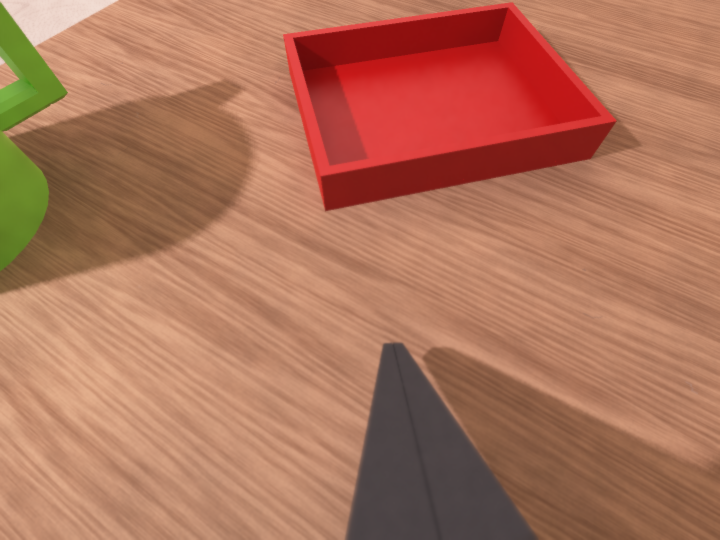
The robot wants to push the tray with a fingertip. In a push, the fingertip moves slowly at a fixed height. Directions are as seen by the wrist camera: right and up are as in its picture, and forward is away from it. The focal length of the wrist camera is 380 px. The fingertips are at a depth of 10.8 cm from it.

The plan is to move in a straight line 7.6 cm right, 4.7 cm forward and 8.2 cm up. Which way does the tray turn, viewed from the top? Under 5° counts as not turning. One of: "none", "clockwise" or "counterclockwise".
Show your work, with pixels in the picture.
The push goes from [392, 347] to [568, 123].
In the picture, it goes mostly up.
The center of mass is at [428, 101]. Projected to the push's height, it's at [431, 87].
The push's line passes right of the center of mass.
Pushing up, right of the center of mass, turns it counterclockwise.
Answer: counterclockwise

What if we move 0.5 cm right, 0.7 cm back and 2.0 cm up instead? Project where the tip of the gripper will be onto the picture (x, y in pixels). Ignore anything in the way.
[413, 278]

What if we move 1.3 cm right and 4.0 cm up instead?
[439, 205]

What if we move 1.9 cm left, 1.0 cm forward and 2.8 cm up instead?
[328, 249]
